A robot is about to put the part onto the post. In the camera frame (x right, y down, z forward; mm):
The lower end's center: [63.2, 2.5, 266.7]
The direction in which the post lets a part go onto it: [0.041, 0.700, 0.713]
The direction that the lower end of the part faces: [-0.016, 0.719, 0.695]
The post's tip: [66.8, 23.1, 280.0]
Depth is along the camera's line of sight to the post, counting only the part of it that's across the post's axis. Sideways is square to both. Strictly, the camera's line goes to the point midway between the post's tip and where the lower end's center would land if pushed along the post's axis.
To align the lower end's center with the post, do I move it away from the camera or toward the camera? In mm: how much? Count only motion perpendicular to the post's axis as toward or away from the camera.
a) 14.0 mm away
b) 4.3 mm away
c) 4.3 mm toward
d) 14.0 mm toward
c
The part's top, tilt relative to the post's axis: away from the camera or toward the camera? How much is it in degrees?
away, 2 degrees
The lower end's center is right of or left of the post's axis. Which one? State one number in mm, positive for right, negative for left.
-4.2
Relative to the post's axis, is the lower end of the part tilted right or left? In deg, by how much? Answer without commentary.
left, 3 degrees
